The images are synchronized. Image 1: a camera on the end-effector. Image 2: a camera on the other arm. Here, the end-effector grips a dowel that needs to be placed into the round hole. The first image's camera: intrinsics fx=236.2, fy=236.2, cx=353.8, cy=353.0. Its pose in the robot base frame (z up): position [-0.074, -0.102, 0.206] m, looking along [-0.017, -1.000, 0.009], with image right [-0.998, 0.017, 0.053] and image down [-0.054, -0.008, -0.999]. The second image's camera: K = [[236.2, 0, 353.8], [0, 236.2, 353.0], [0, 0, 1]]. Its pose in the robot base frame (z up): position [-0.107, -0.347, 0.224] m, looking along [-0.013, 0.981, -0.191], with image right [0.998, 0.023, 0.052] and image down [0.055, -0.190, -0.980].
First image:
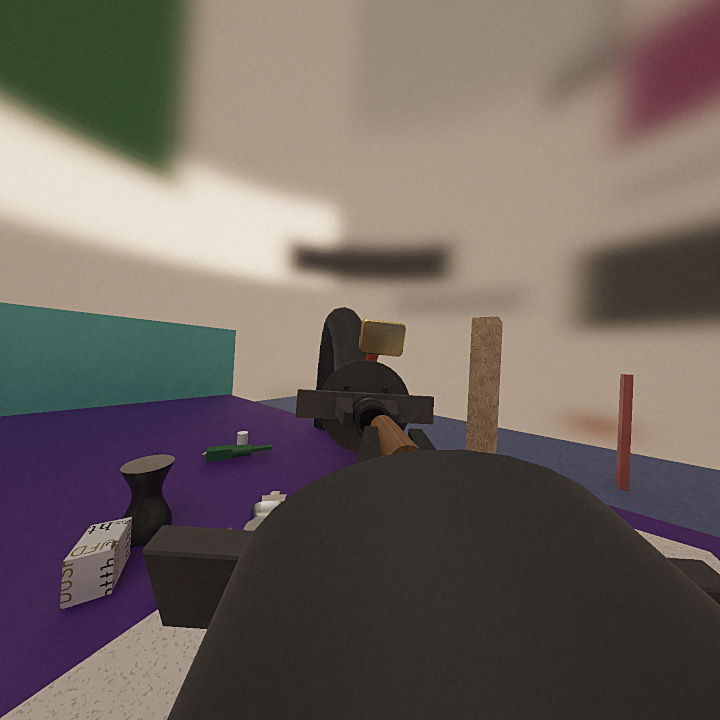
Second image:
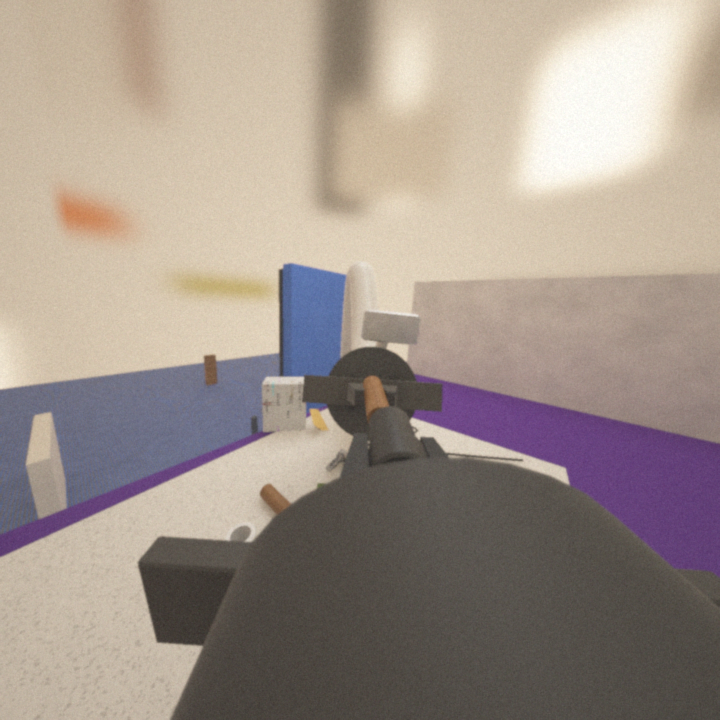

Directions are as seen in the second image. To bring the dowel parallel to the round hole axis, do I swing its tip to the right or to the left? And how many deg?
left, 2°
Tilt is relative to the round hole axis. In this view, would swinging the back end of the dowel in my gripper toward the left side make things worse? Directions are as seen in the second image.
Yes
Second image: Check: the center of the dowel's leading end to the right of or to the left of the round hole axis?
left
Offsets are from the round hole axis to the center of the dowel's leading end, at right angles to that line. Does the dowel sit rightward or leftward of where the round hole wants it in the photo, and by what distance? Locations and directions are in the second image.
Leftward, 4.3 mm
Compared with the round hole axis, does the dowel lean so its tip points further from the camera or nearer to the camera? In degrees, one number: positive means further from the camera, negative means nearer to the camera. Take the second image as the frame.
0
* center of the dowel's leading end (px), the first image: [382, 427]
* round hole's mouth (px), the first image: [373, 423]
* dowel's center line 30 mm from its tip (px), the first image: [394, 445]
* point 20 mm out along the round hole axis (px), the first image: [377, 432]
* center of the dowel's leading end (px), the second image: [379, 418]
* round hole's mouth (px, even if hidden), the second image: [389, 425]
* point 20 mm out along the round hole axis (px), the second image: [385, 406]
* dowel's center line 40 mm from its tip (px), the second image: [373, 389]
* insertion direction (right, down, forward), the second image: [-0.03, 0.25, -0.97]
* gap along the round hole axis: 6.7 mm
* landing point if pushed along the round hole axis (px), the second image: [380, 425]
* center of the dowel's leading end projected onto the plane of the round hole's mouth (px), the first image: [380, 424]
